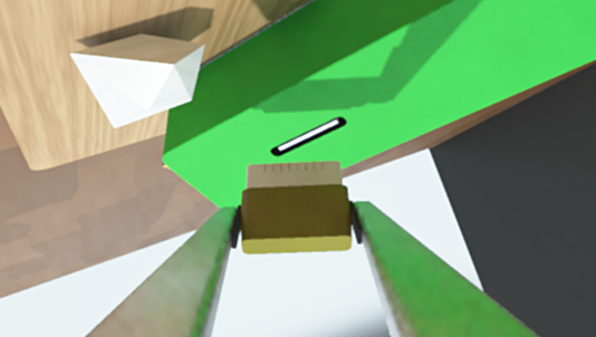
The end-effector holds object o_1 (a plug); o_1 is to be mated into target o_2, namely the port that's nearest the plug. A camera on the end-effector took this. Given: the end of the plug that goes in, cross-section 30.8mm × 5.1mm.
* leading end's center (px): [293, 166]
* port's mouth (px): [307, 137]
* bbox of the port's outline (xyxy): [270, 116, 346, 156]
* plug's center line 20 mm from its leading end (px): [295, 216]
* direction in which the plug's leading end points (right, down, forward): [0.00, -0.83, 0.55]
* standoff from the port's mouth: 23 mm
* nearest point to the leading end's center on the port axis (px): [310, 186]
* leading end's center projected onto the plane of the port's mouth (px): [291, 117]
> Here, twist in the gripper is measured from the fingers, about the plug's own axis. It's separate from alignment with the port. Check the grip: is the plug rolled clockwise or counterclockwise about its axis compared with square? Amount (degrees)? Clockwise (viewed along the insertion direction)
0°
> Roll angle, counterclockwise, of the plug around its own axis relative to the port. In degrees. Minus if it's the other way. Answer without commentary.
-31
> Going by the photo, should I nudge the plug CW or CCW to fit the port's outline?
Nudge it 31° CCW.
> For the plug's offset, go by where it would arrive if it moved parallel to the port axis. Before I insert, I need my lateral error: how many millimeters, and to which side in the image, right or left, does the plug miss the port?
5 mm, left
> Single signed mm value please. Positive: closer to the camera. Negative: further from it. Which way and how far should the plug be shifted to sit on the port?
-10
